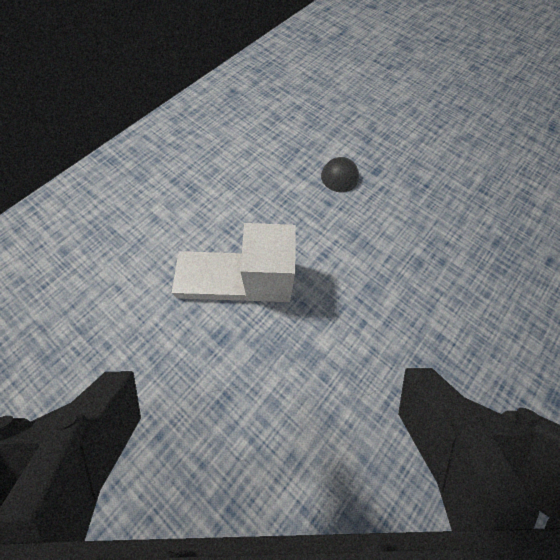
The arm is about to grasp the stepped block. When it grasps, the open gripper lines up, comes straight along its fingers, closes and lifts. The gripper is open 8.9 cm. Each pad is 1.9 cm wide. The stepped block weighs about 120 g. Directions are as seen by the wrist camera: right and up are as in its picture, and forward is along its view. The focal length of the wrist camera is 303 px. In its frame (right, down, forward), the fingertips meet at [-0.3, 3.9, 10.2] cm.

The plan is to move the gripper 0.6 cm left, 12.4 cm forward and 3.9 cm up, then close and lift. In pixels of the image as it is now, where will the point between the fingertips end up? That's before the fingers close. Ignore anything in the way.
[268, 279]

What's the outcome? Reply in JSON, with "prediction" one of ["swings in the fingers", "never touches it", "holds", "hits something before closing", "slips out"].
{"prediction": "holds"}

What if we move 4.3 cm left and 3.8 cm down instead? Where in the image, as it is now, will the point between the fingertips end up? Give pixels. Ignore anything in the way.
[144, 506]

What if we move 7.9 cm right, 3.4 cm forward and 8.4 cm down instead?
[449, 550]

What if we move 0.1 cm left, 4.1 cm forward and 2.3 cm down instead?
[272, 410]

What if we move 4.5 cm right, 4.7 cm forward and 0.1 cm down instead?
[364, 359]

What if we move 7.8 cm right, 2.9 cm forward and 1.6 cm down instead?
[453, 406]

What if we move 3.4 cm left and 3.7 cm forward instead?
[199, 363]

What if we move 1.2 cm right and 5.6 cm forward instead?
[296, 353]

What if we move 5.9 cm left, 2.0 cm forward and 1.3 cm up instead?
[126, 342]
